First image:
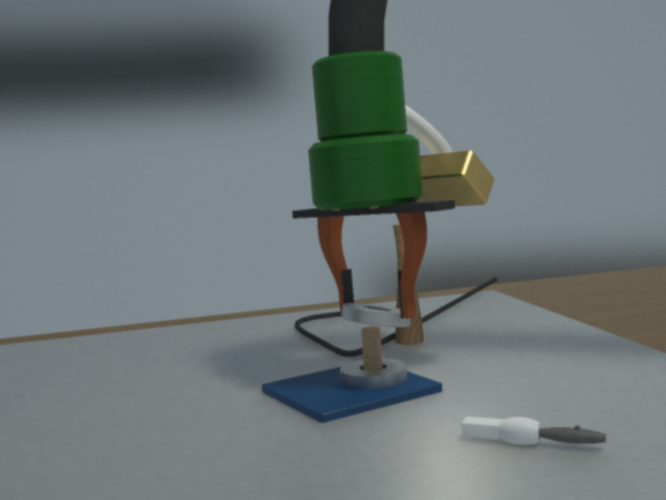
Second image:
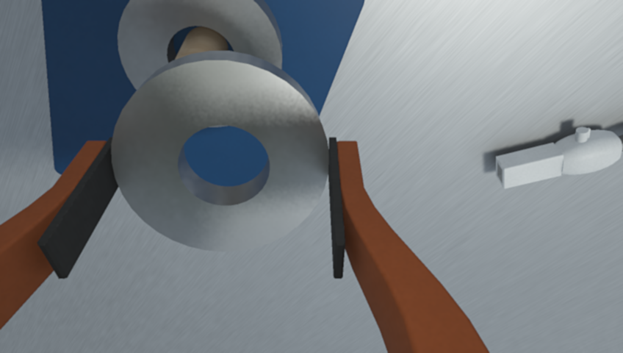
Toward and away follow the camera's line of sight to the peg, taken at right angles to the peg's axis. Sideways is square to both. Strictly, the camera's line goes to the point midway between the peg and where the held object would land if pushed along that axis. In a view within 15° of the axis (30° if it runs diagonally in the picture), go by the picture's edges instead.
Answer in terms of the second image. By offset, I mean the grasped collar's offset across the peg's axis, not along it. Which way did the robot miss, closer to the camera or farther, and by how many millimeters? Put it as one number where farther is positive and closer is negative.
+2.8 mm

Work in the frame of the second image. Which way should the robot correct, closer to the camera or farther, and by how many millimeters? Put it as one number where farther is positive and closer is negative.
-2.8 mm

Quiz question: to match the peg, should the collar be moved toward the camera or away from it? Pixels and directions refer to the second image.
Toward it

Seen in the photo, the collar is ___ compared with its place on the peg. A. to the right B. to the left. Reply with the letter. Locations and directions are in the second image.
A

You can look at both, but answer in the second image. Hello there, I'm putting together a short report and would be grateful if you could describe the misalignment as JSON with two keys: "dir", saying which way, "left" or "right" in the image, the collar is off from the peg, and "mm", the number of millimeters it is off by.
{"dir": "right", "mm": 12.9}

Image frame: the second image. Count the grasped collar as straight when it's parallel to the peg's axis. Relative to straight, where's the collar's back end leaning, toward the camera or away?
It's leaning toward the camera.

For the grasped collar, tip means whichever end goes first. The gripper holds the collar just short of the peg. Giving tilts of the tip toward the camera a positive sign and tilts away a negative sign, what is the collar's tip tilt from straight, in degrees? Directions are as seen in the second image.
-12.0°

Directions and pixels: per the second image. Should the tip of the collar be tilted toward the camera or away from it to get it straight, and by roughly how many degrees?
Toward the camera, 12.0°
